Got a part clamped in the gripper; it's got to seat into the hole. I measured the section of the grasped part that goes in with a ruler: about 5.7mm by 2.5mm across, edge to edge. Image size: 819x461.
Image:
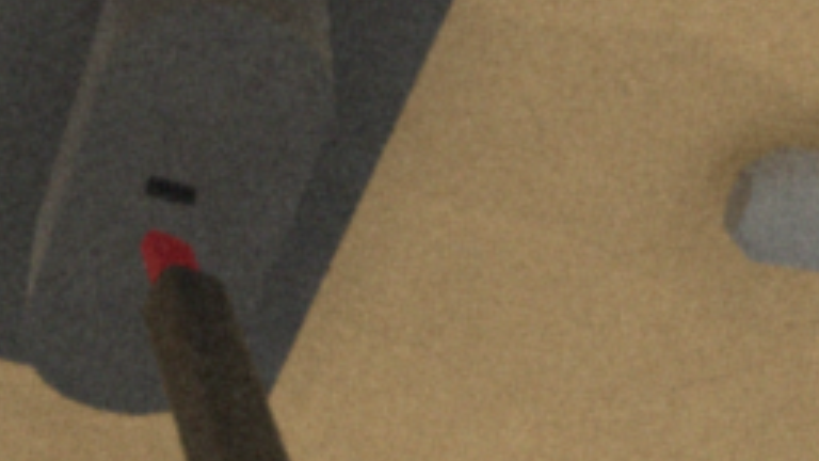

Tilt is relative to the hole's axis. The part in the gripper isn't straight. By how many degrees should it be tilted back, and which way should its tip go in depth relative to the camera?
8°, tip toward the camera

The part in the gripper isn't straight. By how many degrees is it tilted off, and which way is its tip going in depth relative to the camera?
8°, tip away from the camera

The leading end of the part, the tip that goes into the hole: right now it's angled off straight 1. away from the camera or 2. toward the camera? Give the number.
1

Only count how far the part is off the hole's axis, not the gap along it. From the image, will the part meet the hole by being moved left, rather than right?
No

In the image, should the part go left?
No

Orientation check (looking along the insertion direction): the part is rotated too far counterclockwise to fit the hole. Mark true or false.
False

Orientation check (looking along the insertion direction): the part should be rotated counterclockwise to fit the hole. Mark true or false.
True

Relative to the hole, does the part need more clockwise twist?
No.

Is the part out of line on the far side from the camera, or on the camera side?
On the far side from the camera, 2.5 mm.

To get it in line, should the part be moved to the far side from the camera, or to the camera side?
To the camera side, 2.5 mm.

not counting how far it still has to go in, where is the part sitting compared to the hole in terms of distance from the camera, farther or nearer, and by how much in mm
farther, 2.5 mm

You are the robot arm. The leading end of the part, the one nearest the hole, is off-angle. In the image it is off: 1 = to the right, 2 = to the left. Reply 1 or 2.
2
